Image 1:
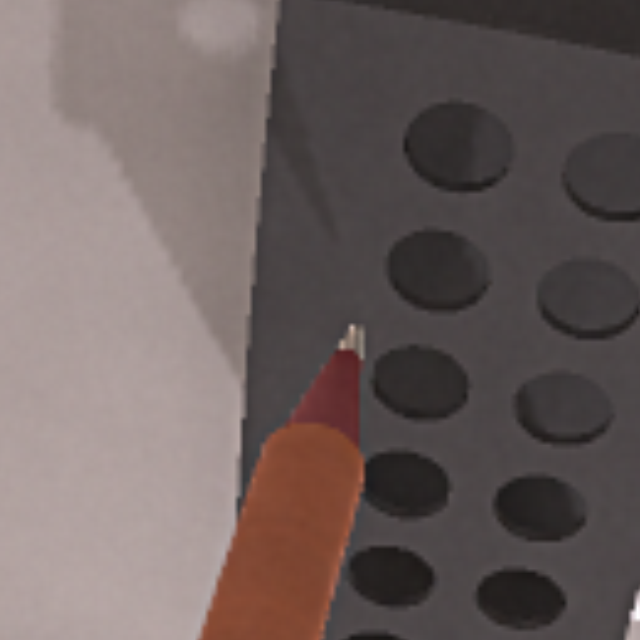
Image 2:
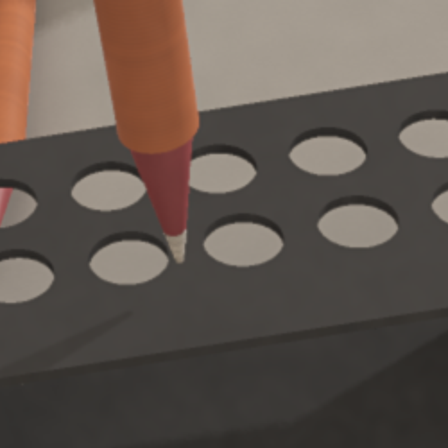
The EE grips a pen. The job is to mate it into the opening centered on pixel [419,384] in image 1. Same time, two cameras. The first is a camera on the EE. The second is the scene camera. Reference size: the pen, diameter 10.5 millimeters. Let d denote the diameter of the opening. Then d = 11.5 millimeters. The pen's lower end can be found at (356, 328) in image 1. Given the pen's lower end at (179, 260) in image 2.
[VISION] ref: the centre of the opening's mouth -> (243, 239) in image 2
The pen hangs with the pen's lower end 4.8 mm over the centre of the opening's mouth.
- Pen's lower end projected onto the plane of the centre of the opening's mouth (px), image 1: (363, 301)
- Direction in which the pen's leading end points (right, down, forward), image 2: [0.22, 0.65, 0.73]
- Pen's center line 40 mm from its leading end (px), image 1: (280, 570)
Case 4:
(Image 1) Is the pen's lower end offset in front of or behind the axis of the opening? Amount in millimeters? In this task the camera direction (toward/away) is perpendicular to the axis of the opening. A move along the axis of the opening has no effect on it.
In front, 10.1 mm
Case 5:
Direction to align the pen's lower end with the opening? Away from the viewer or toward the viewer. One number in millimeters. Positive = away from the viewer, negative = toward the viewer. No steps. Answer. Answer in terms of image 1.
10.1
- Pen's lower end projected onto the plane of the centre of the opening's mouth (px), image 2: (180, 285)
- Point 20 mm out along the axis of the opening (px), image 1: (393, 509)
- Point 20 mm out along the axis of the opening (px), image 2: (245, 127)
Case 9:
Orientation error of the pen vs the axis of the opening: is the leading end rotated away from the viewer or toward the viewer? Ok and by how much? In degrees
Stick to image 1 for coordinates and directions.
Away, 6°
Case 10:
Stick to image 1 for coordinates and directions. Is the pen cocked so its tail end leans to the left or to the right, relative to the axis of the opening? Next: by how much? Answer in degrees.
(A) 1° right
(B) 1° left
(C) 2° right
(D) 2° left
D
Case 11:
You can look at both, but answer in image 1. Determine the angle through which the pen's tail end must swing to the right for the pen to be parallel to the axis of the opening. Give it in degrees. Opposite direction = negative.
2
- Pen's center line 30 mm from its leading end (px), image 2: (152, 91)
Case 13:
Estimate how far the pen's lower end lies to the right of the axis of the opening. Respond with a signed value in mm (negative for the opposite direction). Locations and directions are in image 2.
-8.8
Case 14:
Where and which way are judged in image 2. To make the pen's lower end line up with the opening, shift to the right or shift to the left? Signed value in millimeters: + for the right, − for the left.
8.8
